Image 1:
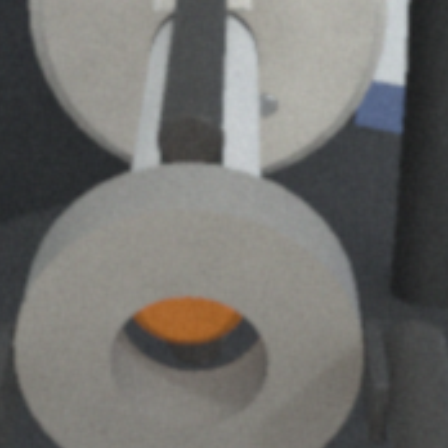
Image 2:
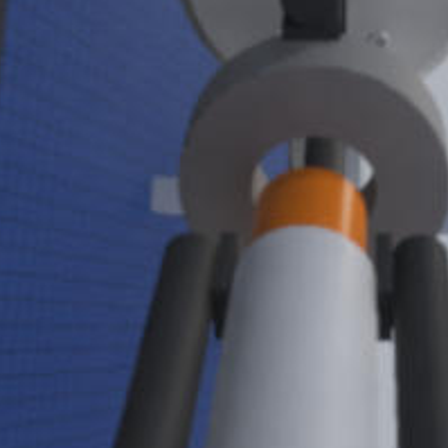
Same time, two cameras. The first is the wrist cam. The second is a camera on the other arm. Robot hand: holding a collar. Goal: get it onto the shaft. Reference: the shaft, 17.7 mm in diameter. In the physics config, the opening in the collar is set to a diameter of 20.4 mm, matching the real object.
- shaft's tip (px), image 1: [186, 299]
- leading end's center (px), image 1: [192, 310]
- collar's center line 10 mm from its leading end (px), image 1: [190, 352]
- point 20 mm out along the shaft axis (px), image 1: [180, 384]
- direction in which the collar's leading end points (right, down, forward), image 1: [0.00, -0.57, 0.82]
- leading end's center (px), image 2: [314, 192]
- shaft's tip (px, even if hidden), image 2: [310, 208]
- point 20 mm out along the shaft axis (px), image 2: [315, 148]
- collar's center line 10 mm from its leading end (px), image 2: [316, 161]
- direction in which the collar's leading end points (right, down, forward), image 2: [-0.02, 0.58, -0.81]
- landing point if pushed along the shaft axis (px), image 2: [313, 203]
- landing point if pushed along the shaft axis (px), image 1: [193, 297]
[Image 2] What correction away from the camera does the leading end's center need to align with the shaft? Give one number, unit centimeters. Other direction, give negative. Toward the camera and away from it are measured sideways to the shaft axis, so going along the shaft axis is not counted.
0.1
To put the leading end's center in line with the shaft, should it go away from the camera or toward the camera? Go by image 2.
away
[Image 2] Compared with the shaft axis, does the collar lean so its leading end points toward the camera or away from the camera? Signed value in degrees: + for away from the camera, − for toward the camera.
0
